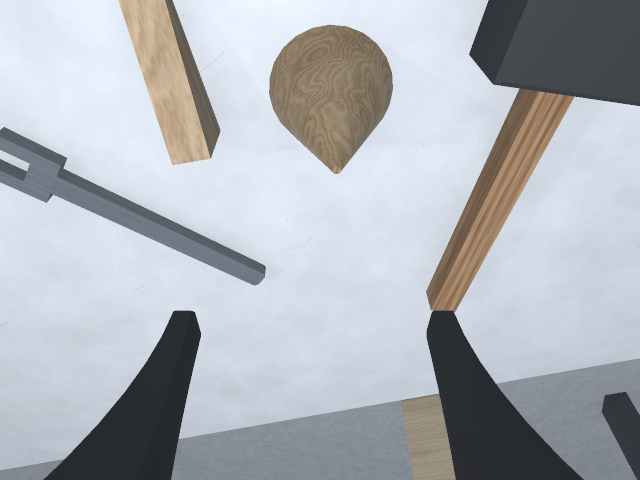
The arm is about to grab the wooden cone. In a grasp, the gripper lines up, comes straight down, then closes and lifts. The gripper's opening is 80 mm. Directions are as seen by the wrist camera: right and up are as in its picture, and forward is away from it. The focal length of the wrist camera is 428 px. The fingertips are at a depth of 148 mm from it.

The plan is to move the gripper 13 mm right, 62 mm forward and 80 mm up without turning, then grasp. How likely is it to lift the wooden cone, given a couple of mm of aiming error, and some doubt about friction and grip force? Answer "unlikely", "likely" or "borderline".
borderline

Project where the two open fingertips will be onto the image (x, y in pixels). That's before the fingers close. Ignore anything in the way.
(259, 135) and (422, 136)

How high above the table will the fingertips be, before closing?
69 mm
